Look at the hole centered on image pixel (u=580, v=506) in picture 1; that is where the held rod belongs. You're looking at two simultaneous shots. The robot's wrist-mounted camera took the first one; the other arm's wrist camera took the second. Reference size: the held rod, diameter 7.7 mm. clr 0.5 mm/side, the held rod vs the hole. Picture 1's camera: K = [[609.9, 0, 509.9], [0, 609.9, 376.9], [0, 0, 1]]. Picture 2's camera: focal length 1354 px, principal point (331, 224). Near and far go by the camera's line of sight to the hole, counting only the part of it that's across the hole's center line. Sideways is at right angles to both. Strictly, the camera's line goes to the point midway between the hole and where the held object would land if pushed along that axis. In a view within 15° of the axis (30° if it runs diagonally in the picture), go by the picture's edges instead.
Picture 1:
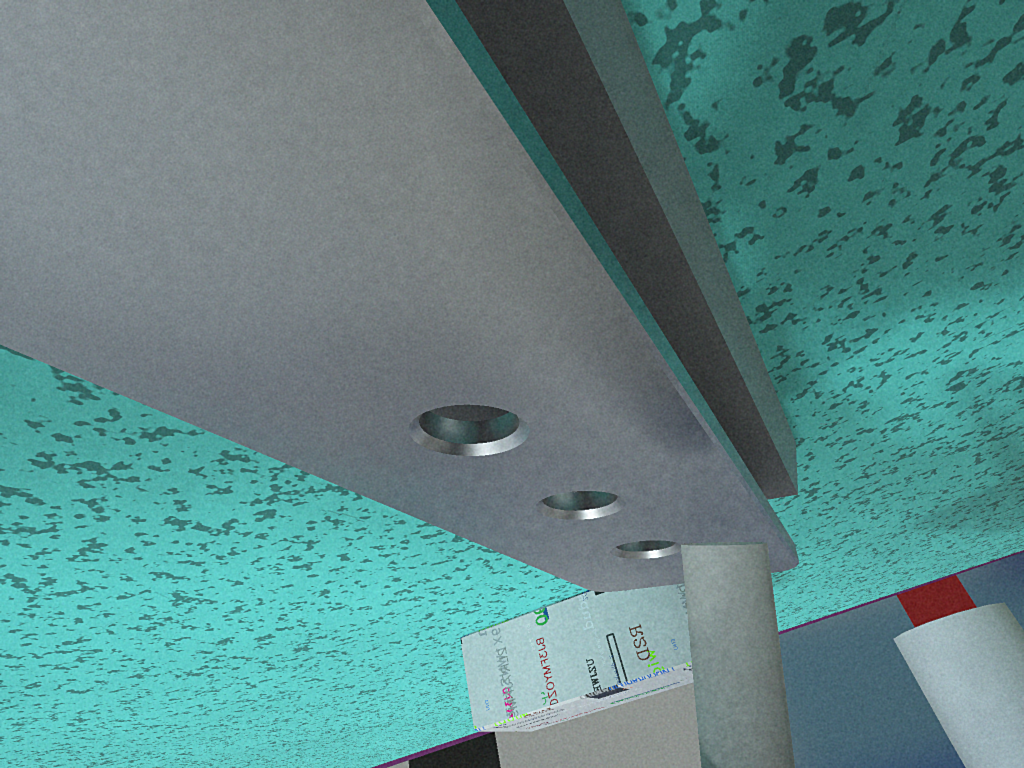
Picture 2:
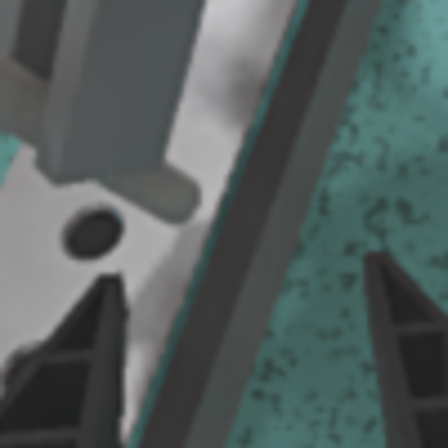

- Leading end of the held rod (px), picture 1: (723, 543)
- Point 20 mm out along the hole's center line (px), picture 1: (595, 704)
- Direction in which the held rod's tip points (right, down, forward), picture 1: [-0.03, -0.97, 0.23]
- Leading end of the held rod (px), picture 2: (178, 199)
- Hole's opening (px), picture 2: (93, 232)
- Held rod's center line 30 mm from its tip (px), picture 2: (52, 123)
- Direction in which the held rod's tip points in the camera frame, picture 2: [0.41, 0.29, 0.86]
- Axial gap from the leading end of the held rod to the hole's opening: 7.3 mm
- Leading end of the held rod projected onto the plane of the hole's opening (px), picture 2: (194, 226)
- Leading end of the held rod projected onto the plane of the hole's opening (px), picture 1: (709, 470)
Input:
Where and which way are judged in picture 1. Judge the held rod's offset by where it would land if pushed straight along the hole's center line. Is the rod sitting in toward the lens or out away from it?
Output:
in
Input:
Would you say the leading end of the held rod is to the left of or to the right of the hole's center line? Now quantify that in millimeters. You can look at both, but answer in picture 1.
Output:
Right, 13.8 mm
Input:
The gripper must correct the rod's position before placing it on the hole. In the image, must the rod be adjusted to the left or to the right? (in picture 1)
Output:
To the left
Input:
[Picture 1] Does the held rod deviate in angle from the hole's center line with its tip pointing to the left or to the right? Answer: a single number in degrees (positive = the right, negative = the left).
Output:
2.9
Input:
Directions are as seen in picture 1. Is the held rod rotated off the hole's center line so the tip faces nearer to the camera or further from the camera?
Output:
Nearer
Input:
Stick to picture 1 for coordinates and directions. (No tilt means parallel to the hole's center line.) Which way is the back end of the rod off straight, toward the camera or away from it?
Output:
Away from the camera, by 16.3°.
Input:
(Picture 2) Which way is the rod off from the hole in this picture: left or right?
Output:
right
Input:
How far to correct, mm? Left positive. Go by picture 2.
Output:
12.7 mm
